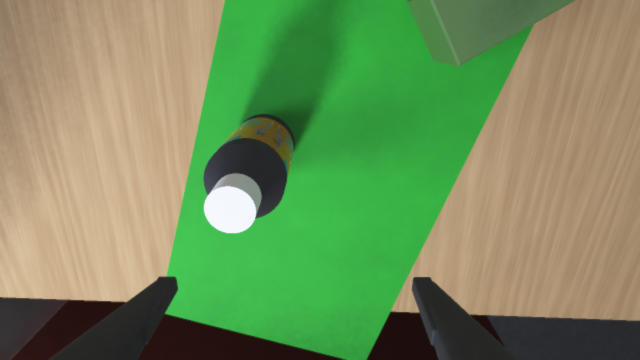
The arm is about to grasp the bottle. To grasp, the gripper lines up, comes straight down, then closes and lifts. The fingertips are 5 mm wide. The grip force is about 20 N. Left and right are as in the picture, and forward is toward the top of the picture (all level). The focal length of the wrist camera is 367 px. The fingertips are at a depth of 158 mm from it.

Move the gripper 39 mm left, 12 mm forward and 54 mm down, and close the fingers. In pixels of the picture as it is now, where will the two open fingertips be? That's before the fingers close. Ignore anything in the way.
[140, 204] and [322, 204]

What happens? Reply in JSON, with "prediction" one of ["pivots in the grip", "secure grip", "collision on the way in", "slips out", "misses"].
{"prediction": "secure grip"}

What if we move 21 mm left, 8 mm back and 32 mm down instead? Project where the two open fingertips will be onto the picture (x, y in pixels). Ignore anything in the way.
[161, 257] and [355, 257]

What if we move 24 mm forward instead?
[169, 234] and [417, 235]
